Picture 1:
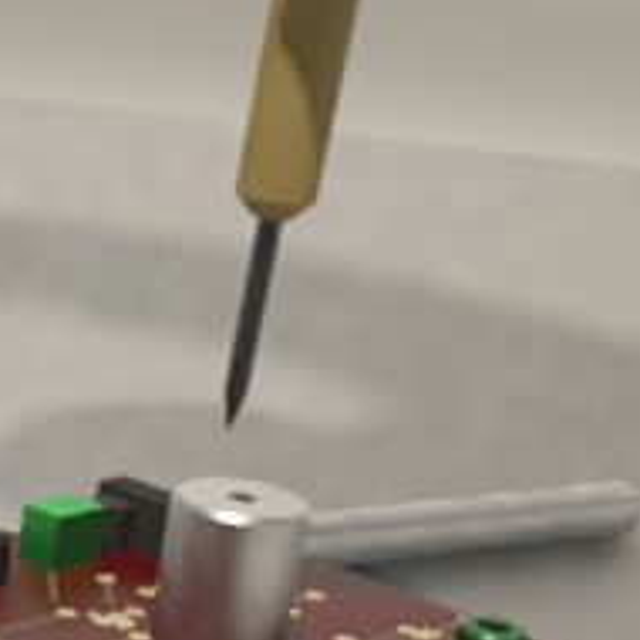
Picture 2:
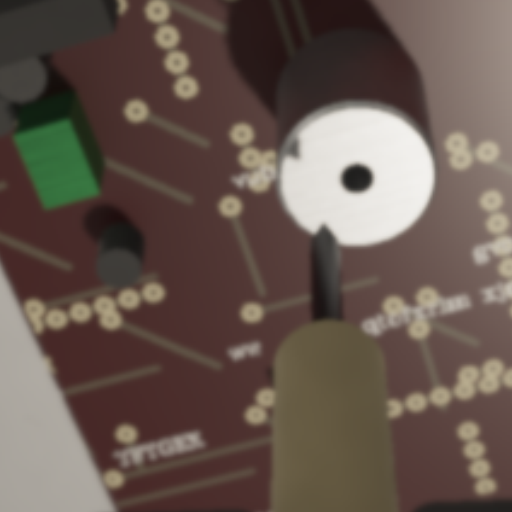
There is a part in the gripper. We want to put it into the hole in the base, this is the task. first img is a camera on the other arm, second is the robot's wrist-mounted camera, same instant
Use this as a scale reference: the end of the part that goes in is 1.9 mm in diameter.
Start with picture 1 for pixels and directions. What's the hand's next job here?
Shift the part 2 mm to the right and 1 mm nearer to the camera. Then guide it straight in.
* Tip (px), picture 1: (228, 428)
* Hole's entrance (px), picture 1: (241, 497)
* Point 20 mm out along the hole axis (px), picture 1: (287, 238)
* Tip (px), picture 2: (323, 223)
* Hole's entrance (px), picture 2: (357, 178)
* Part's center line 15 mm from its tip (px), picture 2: (328, 343)
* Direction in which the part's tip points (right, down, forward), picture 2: [0.00, -0.54, 0.84]
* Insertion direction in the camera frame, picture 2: [0.00, -0.57, 0.82]
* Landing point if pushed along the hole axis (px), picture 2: (322, 187)
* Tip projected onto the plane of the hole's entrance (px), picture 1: (217, 488)
